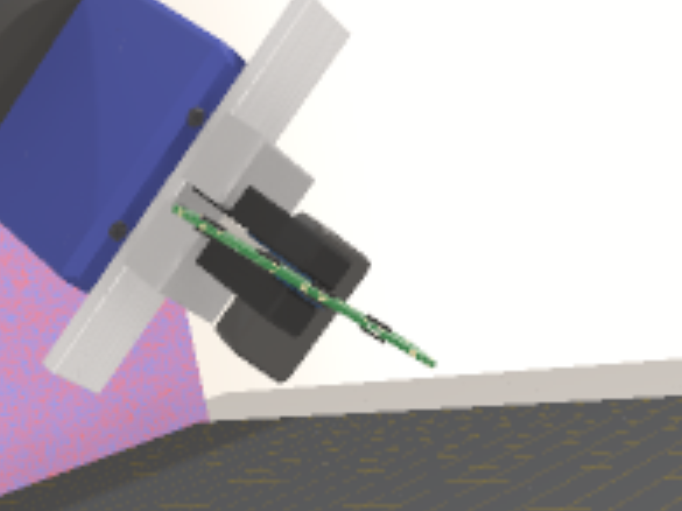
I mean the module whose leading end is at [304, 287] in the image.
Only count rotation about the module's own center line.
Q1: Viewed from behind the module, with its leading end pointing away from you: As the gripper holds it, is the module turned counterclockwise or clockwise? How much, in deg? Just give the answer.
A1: 5° clockwise
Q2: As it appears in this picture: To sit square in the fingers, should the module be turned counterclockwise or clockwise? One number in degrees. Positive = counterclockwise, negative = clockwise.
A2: -5
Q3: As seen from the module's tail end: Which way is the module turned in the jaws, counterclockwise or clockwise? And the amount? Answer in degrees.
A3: 5° clockwise
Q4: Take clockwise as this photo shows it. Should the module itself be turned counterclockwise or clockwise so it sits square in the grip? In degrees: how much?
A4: 5° clockwise
